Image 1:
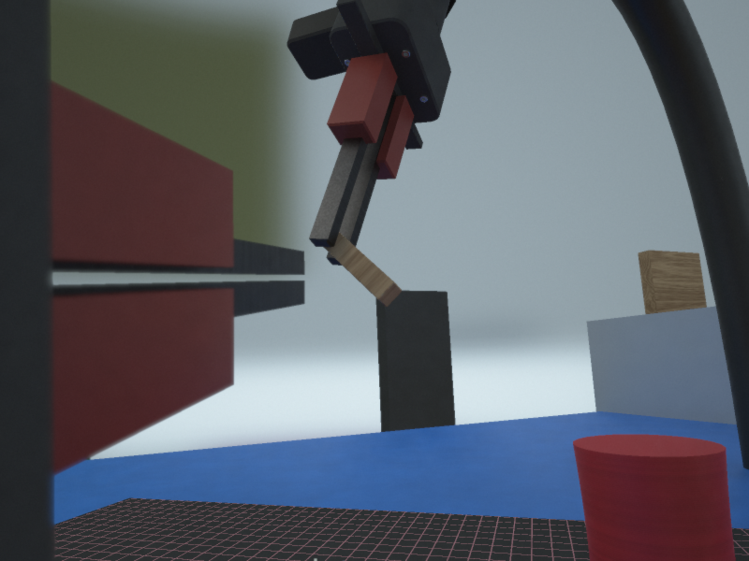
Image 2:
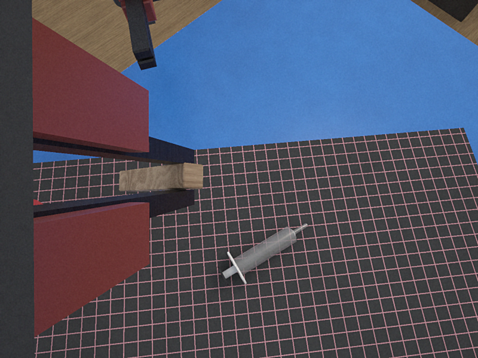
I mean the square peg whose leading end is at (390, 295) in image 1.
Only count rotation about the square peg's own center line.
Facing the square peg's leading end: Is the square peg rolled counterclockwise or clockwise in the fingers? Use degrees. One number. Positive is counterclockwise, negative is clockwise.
4
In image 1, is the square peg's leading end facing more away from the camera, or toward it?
Toward
